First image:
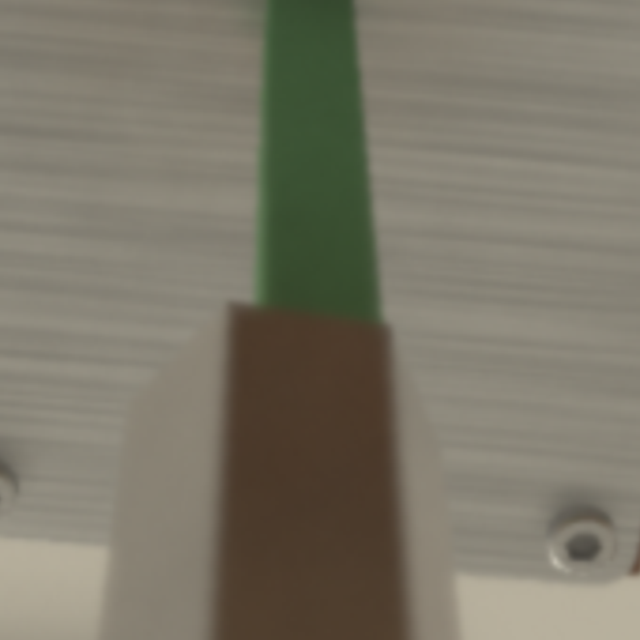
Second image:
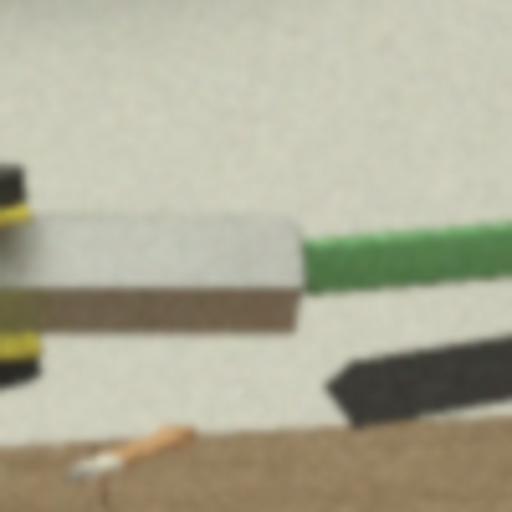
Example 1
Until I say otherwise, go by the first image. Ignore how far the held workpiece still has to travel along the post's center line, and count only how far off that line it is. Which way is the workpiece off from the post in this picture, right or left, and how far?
Left, 2 mm
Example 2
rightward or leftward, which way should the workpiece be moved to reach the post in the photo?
rightward
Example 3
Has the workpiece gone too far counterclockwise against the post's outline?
No
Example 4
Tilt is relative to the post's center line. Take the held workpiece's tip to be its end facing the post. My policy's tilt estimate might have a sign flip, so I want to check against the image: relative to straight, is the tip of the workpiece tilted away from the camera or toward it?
The tip is tilted toward the camera.
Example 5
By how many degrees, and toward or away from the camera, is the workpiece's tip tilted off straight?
5 degrees, toward the camera.
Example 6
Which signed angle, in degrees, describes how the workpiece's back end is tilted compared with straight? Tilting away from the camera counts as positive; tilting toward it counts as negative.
+5°
